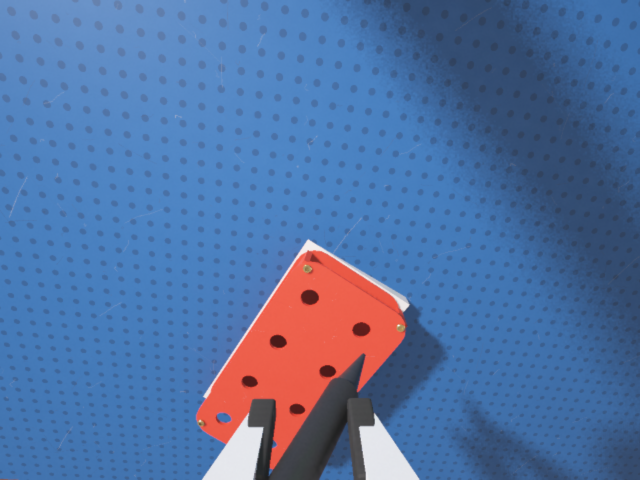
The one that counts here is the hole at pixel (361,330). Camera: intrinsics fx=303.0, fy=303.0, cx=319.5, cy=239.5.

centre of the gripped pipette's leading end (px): (363, 354)
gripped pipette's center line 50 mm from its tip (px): (295, 476)
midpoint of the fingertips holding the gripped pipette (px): (311, 406)
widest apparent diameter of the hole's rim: 19 px
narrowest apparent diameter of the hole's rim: 16 px
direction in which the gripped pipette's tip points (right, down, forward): [0.45, -0.26, 0.85]
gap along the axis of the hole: 38.5 mm
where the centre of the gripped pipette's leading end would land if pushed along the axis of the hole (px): (358, 306)
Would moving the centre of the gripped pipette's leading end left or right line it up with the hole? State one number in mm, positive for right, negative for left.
0.1
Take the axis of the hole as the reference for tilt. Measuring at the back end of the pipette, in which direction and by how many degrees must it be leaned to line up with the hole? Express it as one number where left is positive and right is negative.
-23°
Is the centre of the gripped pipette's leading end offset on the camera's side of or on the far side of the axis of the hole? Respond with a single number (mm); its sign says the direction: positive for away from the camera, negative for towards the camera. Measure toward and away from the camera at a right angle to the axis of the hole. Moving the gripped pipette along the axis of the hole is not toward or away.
-13.4
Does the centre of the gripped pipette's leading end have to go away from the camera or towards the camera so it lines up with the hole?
away
